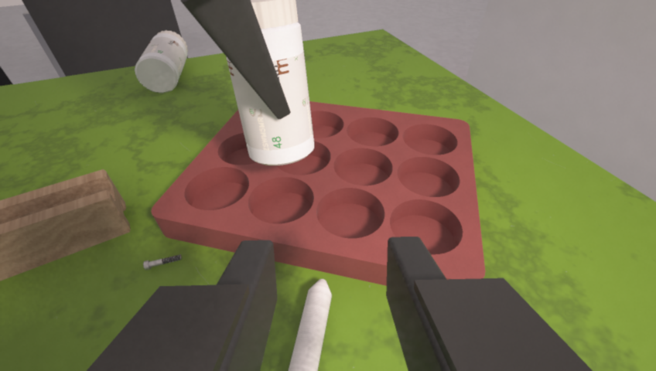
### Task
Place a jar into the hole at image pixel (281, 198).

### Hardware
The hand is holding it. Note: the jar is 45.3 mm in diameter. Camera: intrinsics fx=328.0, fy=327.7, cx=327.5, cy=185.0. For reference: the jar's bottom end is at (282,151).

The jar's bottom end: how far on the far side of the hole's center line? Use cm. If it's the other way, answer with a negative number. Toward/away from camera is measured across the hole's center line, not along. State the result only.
1.8

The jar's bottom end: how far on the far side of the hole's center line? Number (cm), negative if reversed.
1.8

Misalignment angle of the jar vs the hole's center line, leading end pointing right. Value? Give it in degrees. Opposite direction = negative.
2

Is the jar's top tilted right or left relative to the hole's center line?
Left

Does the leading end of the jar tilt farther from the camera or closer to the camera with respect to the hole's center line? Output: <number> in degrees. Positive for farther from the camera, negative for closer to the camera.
-12

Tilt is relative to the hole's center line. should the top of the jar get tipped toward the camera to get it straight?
yes
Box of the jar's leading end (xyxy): [252, 138, 311, 165]
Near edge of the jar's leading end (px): (284,164)
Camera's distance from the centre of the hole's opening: 23.8 cm
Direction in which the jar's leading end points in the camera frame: [0.08, 0.84, 0.53]
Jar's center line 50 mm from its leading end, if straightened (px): (273,83)
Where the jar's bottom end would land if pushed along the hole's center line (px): (286,181)
